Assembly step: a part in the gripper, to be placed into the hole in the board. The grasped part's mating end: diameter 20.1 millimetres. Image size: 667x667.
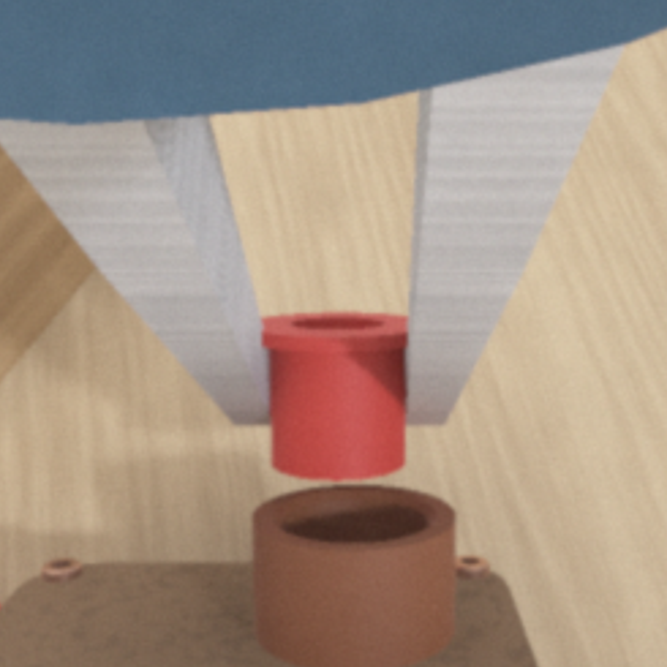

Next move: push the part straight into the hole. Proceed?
No. Shift the part 2.2 mm right and 11.5 mm towards the camera. Then push it straight in.

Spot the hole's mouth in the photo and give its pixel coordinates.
(354, 514)

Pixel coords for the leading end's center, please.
(338, 461)

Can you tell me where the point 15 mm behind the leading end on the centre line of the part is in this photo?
(337, 363)

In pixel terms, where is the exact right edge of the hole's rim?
(428, 513)

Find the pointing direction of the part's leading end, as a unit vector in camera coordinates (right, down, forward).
[0.00, 0.98, 0.20]

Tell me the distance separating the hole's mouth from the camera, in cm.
13.7 cm

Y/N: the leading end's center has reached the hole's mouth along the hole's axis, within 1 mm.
no

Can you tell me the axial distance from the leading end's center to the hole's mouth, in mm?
4.4

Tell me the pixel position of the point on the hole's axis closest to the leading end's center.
(354, 484)

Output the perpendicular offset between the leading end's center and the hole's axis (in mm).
11.7
